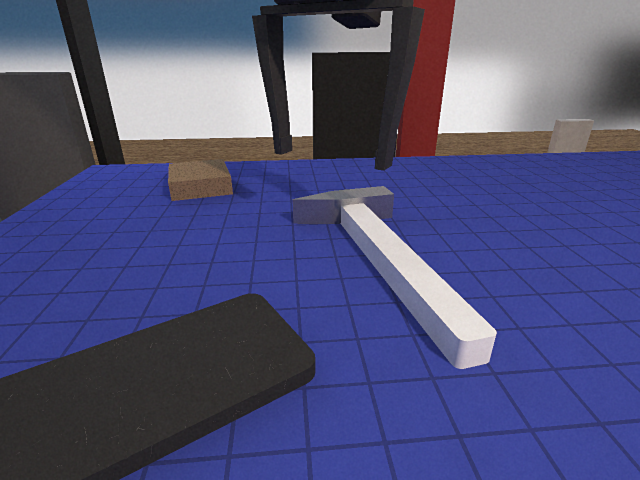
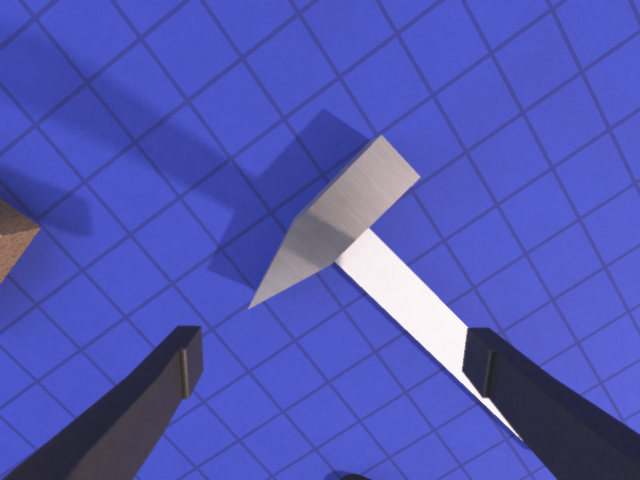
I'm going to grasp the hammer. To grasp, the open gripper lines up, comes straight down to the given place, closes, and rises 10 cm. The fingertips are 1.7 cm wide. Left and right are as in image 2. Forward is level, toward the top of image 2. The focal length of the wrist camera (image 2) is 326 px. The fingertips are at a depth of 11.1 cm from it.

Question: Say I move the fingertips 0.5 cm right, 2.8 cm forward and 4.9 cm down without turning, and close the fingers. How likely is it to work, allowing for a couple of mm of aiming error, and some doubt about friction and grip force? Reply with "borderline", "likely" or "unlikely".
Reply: likely

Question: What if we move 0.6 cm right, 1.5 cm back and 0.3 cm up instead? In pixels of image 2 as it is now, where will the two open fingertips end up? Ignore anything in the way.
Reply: (221, 392) and (479, 392)
